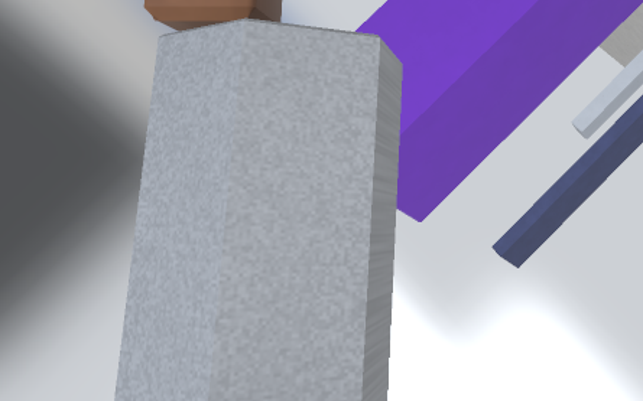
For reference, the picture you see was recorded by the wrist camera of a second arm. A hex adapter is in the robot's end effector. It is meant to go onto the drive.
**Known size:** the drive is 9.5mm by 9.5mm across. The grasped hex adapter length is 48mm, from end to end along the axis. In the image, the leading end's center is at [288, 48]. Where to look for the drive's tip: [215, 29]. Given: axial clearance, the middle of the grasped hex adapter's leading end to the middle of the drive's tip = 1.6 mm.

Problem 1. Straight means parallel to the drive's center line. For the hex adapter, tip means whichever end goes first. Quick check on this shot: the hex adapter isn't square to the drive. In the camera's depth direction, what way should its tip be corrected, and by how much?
Toward the camera, 3°
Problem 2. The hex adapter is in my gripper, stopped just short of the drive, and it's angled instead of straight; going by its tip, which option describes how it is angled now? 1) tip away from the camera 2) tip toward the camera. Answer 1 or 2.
1
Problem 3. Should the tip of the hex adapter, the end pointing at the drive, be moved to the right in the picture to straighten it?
No
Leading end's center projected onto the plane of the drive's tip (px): [289, 31]
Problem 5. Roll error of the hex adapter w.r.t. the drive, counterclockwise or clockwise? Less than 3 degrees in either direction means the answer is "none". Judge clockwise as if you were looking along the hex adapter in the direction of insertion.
Counterclockwise
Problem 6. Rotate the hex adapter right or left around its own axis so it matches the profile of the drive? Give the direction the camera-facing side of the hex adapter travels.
Right
